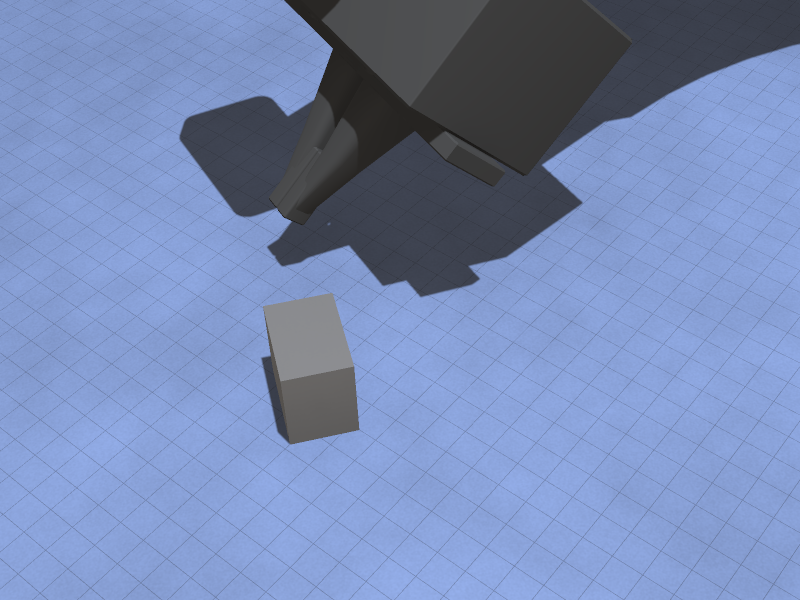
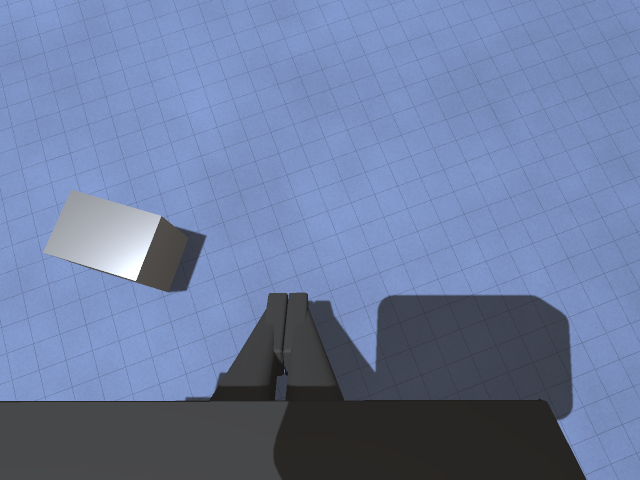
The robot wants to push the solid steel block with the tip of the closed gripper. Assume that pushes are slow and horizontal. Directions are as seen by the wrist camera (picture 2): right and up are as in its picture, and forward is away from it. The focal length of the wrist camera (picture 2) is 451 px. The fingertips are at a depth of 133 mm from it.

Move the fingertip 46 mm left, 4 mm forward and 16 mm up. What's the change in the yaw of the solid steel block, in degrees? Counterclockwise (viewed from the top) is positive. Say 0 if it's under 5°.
0

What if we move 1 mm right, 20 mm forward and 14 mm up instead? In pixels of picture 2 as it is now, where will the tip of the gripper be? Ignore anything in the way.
[294, 253]

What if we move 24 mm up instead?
[288, 221]

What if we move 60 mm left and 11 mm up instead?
[85, 265]

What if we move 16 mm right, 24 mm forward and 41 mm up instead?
[338, 177]

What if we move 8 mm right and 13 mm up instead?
[314, 260]

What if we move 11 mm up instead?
[288, 268]
